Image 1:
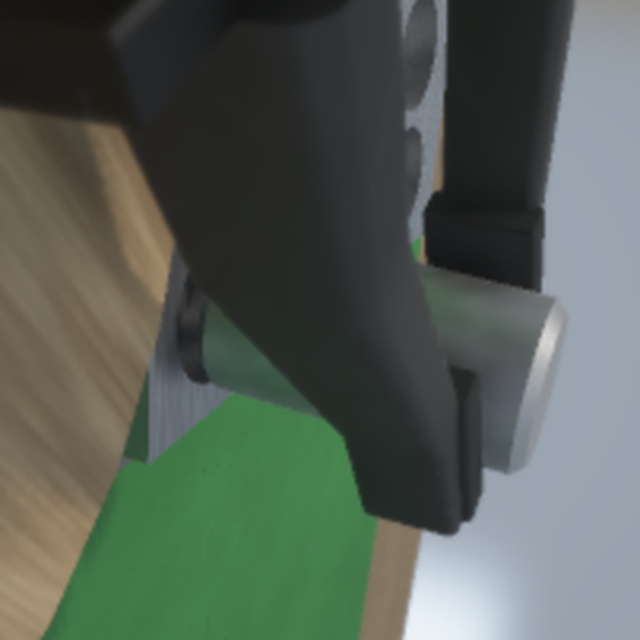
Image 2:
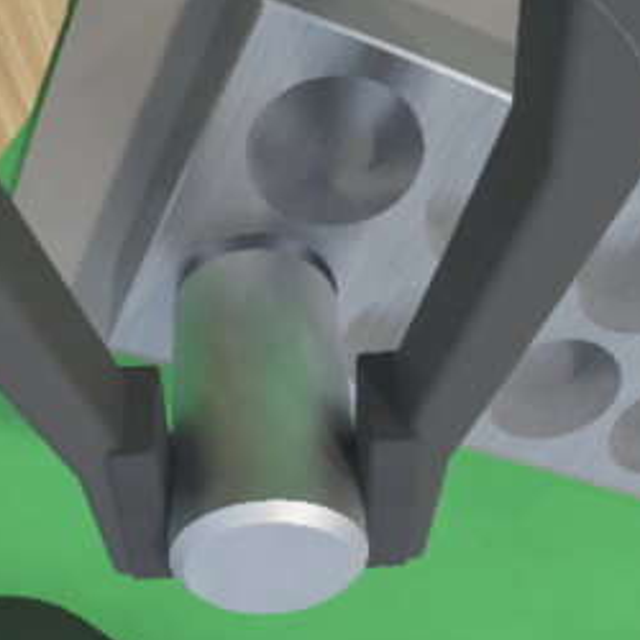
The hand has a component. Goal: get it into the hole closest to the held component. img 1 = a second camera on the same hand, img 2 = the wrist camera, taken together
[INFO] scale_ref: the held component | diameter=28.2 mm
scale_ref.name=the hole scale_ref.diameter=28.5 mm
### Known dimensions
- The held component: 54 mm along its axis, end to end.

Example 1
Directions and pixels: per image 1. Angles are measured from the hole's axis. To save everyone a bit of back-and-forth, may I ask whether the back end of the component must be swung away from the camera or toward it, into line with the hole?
Toward
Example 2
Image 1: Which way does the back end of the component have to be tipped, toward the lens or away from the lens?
Toward the lens
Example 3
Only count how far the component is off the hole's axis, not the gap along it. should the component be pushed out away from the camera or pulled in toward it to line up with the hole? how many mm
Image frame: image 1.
pushed out away from the camera, 1 mm
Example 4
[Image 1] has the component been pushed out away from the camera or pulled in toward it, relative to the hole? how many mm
pulled in toward the camera, 1 mm
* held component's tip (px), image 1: [233, 303]
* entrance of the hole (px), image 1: [221, 302]
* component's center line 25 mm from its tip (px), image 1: [372, 341]
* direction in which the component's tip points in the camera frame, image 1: [-0.93, -0.25, 0.25]
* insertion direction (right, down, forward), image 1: [-0.93, -0.22, 0.28]
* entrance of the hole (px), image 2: [256, 298]
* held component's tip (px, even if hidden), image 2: [254, 304]
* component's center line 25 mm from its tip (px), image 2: [261, 414]
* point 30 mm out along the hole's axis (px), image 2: [264, 424]
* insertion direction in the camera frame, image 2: [0.01, -0.75, 0.66]
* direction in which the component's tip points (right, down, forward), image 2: [0.00, -0.78, 0.63]
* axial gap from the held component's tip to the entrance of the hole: 3 mm
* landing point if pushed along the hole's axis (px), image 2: [254, 294]
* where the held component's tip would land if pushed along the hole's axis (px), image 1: [218, 300]
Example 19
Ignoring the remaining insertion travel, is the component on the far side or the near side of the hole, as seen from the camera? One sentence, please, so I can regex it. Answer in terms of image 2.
It is on the near side.
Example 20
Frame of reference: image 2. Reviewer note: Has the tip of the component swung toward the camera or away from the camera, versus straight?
The tip has swung 3° toward the camera.
